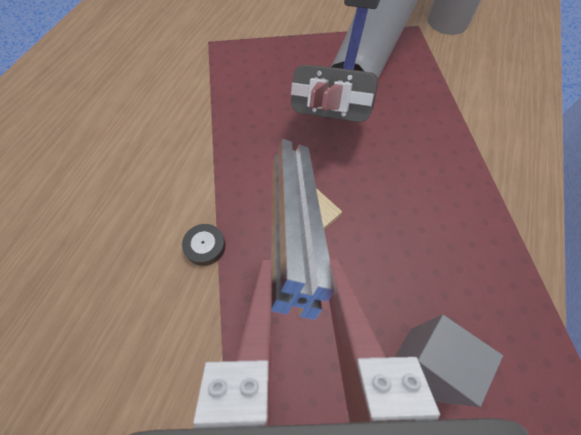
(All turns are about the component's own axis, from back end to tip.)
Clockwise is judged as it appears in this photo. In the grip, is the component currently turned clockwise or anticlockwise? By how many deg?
19° clockwise
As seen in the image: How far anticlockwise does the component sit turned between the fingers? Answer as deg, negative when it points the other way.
-19
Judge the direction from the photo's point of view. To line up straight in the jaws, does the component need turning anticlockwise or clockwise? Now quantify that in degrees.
19° anticlockwise
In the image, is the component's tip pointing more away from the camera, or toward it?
away
